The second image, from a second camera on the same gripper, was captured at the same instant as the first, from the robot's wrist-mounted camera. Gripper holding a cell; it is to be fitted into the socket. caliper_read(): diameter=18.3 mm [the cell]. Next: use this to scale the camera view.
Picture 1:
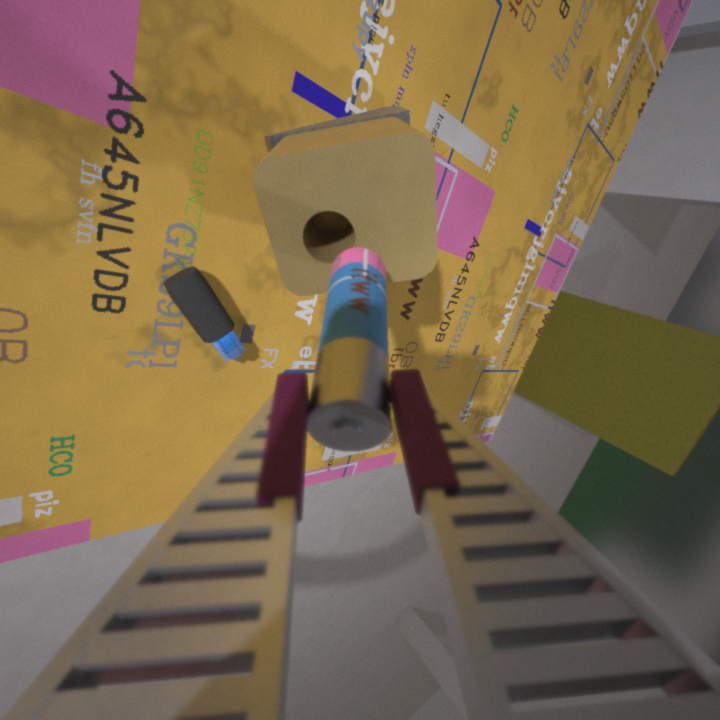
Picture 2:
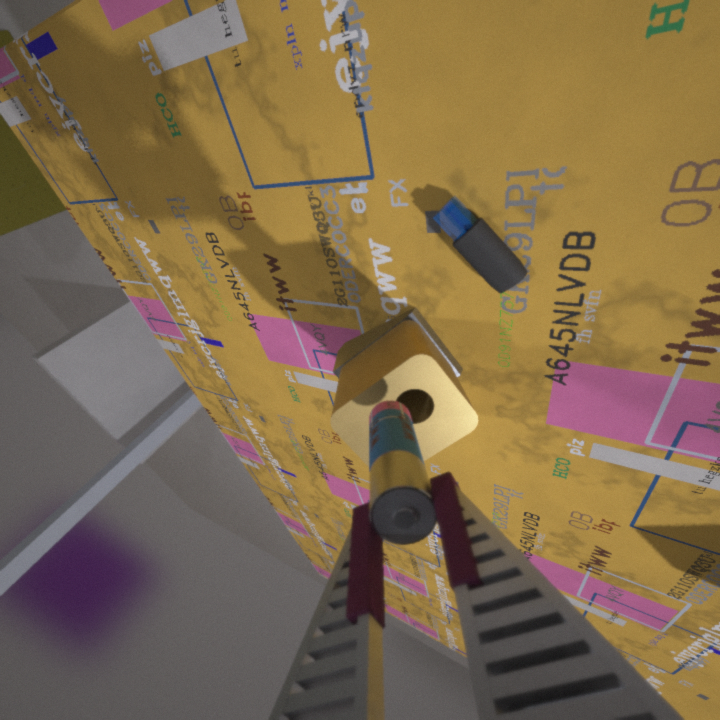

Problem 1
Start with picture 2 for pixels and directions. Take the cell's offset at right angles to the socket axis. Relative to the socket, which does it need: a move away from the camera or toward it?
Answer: away
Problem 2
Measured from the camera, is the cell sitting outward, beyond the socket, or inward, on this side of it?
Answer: Inward
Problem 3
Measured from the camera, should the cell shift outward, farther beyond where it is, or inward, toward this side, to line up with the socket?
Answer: Outward
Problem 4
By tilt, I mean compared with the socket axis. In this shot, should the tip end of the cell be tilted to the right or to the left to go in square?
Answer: It should be tilted to the right.
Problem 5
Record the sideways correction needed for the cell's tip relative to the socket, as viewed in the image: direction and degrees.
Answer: Right, 2°
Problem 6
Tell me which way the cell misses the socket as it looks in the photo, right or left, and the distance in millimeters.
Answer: Left, 11.8 millimeters
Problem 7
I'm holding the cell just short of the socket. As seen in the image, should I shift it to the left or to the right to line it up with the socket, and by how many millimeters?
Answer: To the right, 11.8 mm
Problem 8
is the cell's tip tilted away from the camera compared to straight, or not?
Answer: yes
